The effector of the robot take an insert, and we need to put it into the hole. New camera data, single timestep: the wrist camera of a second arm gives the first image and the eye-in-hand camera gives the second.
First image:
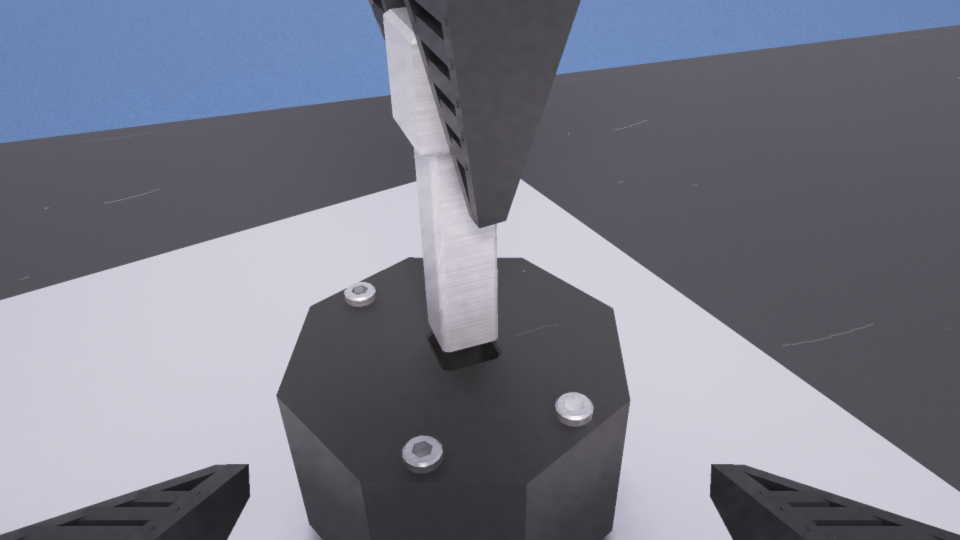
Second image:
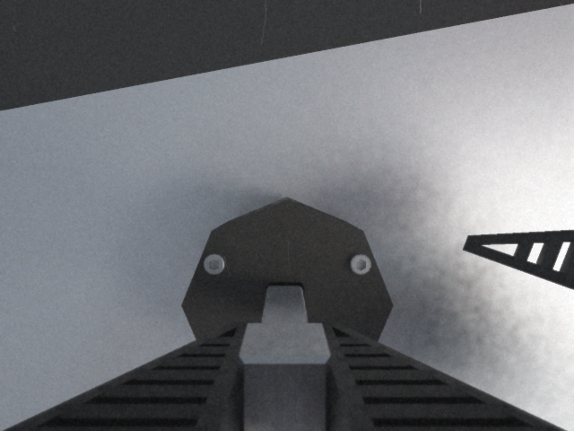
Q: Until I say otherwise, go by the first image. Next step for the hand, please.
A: It's lined up and straight, so slide it straight in.
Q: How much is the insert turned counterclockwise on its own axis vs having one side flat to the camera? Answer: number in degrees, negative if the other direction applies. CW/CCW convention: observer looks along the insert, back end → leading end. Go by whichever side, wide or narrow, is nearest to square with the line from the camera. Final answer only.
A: 17
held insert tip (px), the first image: x=462, y=328
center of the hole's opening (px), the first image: x=463, y=344
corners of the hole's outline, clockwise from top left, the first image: x=426, y=333, x=480, y=320, x=501, y=355, x=444, y=370
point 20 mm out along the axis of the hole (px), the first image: x=459, y=262
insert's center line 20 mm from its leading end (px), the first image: x=458, y=243
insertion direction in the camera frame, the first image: [0.02, 0.82, 0.57]
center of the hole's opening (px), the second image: x=285, y=300
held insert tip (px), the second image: x=284, y=303
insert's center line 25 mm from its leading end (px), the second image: x=284, y=330
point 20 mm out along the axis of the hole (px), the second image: x=285, y=319
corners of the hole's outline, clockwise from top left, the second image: x=267, y=282, x=302, y=282, x=302, y=317, x=267, y=317
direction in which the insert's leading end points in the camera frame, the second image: [0.00, -0.06, 1.00]
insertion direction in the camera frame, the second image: [0.00, -0.06, 1.00]
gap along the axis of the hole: 4 mm
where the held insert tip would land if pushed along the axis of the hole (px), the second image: x=284, y=300
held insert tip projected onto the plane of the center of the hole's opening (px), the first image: x=463, y=344
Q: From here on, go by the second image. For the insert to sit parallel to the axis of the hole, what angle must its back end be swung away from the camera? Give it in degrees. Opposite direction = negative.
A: 0
